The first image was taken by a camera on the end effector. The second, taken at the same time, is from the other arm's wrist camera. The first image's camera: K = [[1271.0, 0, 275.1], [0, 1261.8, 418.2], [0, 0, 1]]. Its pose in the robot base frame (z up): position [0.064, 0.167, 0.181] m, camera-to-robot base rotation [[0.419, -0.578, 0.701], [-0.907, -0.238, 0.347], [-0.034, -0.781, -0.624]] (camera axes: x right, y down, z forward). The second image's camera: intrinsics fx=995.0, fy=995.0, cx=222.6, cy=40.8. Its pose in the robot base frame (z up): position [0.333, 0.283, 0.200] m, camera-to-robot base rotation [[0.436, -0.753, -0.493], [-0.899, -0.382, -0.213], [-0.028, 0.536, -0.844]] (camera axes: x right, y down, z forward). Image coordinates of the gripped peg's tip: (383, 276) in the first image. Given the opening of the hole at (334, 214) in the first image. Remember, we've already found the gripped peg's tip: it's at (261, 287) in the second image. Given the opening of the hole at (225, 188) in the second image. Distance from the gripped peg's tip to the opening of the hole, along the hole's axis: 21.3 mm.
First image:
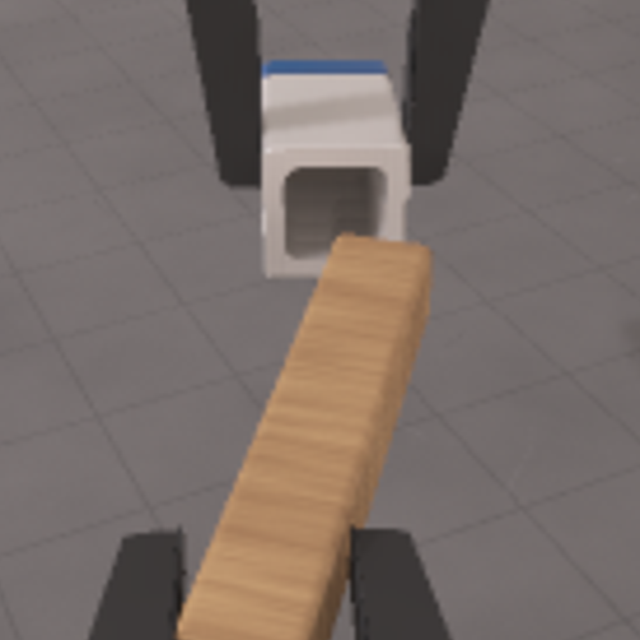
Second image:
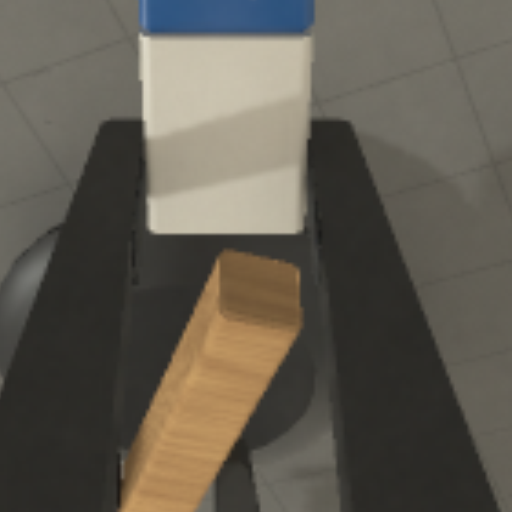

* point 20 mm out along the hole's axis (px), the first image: (342, 270)
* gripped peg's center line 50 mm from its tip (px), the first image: (299, 514)
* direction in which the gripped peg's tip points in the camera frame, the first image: [0.27, -0.68, 0.69]
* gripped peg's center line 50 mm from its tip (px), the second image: (184, 436)
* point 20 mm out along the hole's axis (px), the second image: (225, 282)
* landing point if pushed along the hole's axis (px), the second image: (263, 187)
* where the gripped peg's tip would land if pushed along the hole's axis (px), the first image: (372, 215)

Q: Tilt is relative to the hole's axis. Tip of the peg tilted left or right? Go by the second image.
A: Right

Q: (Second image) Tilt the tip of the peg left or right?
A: Left

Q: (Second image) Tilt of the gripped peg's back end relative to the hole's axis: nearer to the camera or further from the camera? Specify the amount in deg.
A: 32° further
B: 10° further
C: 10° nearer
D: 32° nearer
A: B

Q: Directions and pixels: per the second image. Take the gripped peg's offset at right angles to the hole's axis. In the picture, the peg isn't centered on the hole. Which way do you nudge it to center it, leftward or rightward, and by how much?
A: Leftward, 6 mm

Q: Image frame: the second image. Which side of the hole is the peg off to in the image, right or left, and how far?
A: Right, 6 mm
